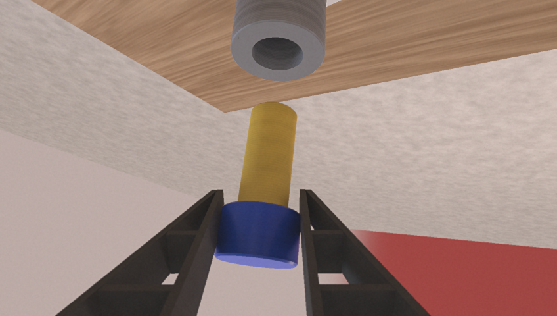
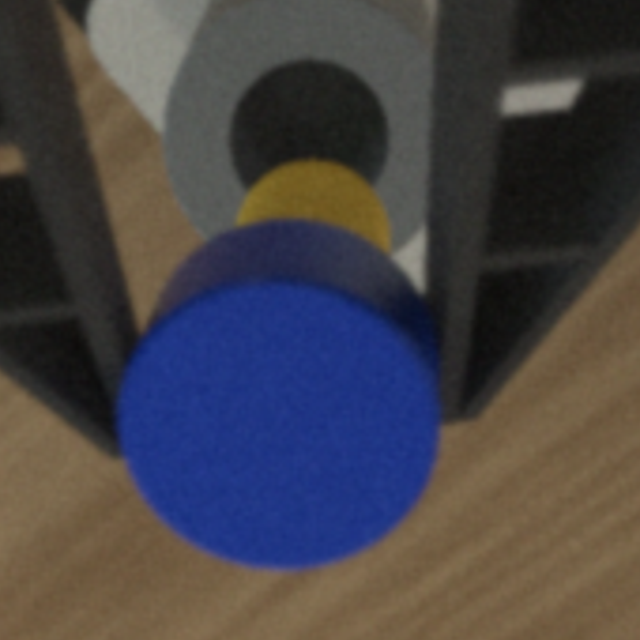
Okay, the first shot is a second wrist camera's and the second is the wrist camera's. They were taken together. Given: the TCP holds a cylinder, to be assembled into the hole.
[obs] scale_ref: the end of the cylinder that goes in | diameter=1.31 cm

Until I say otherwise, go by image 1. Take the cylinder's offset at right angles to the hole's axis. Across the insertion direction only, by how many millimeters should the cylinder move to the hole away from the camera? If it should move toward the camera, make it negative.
-3.9 mm
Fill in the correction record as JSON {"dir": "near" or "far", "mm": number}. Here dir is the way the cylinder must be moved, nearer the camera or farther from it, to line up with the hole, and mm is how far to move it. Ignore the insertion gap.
{"dir": "near", "mm": 3.9}
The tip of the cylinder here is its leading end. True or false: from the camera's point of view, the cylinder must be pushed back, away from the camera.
False
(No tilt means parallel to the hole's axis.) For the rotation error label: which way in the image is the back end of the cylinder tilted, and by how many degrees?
Left, 2.1°
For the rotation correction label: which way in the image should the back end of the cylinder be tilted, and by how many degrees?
Right, 2.1°
